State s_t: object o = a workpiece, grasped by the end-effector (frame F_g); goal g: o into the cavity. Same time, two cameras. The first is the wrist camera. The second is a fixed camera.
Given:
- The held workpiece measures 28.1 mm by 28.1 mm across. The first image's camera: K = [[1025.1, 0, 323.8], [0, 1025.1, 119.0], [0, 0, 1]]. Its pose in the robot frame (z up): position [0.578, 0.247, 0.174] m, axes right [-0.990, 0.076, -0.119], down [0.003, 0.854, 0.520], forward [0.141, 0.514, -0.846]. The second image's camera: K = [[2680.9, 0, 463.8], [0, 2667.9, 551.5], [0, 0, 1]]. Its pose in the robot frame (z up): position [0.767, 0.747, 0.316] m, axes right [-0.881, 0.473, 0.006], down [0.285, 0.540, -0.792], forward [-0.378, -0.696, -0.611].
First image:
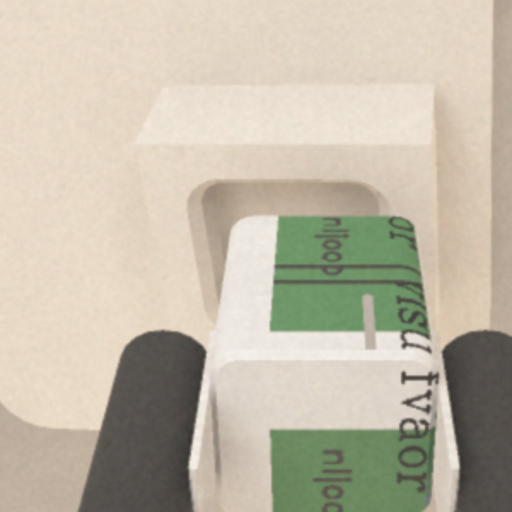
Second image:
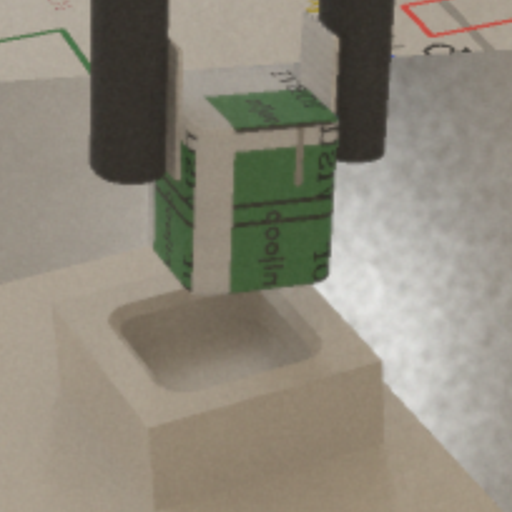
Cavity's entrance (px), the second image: (214, 331)
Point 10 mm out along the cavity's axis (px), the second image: (211, 286)
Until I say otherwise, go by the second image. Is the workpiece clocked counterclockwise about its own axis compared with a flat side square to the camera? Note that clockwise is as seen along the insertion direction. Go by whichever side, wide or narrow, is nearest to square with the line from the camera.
Yes
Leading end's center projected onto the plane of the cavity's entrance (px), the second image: (240, 313)
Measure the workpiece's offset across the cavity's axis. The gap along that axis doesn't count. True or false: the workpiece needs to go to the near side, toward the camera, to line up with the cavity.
True
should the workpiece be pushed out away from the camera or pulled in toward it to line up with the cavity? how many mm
pulled in toward the camera, 6.0 mm
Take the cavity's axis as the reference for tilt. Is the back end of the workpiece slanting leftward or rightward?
It slants rightward.
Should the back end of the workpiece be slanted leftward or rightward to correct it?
It should be slanted leftward.
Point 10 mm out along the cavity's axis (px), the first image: (284, 302)
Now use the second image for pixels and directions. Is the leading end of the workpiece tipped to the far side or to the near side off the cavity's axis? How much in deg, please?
Near side, 7 degrees
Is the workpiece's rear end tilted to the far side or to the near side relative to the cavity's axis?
Far side
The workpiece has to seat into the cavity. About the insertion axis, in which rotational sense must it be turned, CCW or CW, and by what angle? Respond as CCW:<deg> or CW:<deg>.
CCW:4
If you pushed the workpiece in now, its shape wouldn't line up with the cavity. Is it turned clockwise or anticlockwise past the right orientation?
It's turned clockwise past it.
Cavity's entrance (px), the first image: (293, 262)
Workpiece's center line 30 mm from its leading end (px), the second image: (243, 109)
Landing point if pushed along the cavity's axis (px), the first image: (332, 245)
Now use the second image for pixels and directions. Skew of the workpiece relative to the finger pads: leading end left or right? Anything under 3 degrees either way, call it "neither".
neither
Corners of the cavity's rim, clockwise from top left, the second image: (111, 313), (253, 275), (319, 349), (173, 391)
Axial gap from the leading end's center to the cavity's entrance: 11.4 mm
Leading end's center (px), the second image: (237, 261)
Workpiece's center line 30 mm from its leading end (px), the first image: (324, 430)
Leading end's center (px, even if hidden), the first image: (324, 291)
